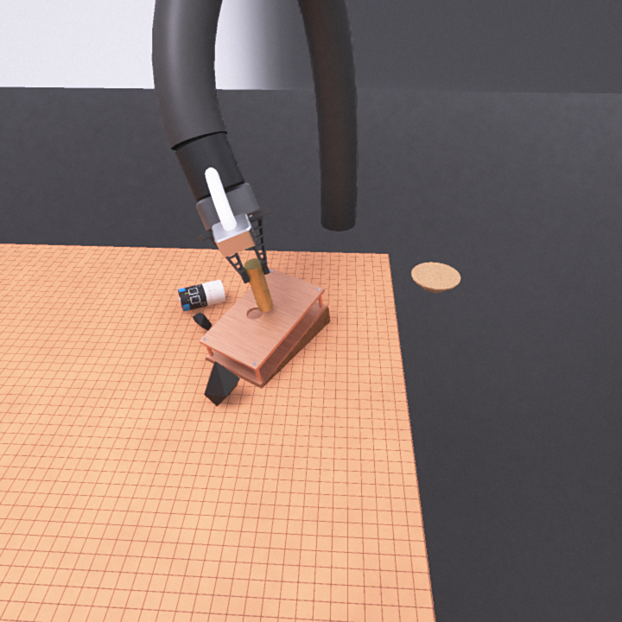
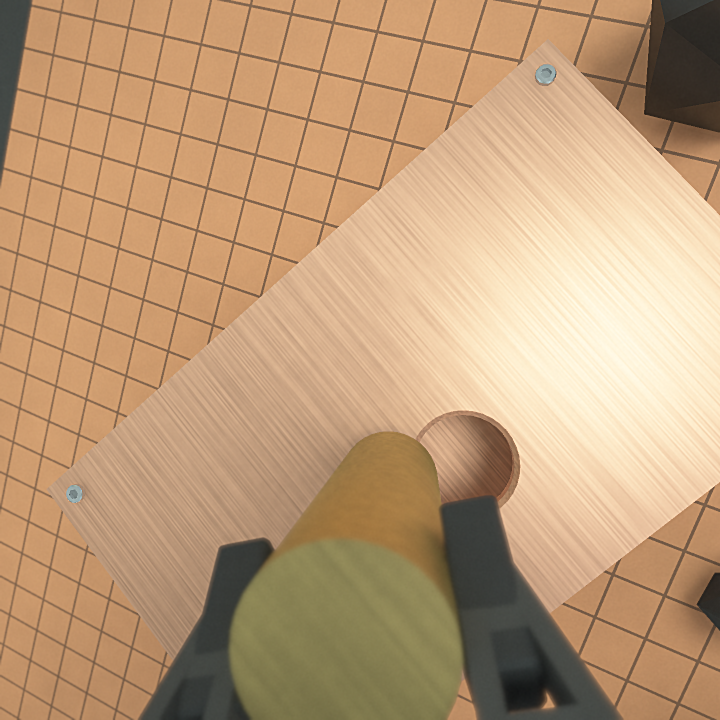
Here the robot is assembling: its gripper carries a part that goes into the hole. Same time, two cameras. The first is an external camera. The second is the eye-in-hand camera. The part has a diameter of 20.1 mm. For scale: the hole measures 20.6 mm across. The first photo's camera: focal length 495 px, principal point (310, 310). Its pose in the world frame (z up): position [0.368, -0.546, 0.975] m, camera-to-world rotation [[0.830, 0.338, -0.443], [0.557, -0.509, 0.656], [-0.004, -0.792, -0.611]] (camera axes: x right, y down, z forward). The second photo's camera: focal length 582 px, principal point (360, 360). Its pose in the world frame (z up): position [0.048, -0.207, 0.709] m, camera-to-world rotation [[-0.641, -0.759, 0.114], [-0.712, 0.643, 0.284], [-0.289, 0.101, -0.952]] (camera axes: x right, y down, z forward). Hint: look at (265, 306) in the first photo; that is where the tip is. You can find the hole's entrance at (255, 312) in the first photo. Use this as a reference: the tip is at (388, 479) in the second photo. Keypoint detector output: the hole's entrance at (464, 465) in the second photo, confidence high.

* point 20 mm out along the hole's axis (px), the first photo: (251, 301)
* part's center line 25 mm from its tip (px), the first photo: (261, 292)
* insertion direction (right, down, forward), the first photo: [0.11, 0.68, 0.72]
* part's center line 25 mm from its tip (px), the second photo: (380, 512)
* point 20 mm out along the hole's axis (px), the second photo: (467, 483)
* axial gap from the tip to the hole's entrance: 2.3 mm
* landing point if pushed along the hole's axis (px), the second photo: (390, 477)
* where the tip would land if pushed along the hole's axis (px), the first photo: (266, 307)
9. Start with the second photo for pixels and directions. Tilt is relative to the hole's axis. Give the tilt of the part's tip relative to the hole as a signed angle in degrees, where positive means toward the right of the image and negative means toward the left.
-3°
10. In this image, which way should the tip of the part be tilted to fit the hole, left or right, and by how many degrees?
Right, 3 degrees
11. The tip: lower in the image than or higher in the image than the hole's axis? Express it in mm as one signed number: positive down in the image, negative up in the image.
3.0
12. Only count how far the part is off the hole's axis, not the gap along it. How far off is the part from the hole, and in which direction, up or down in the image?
3.0 mm down
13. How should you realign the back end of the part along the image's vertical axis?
Tilt it up
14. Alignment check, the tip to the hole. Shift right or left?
right
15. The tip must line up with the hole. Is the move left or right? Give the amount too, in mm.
15.4 mm right
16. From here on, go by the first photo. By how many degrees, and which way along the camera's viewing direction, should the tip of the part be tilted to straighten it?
2° away from the camera
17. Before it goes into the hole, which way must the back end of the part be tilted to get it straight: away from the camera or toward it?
The back end must be tilted 2° toward the camera.
